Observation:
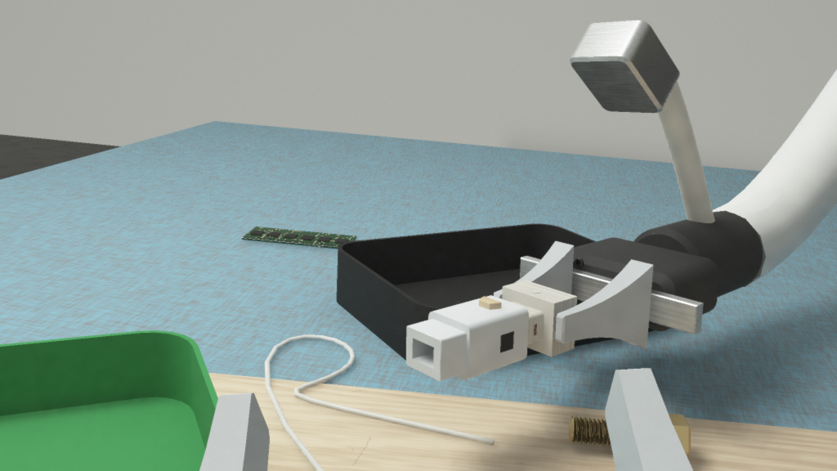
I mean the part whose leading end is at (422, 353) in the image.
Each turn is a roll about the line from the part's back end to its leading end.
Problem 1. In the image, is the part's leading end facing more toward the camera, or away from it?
toward
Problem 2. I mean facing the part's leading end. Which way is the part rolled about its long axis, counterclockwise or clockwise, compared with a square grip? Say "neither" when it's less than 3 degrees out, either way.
neither
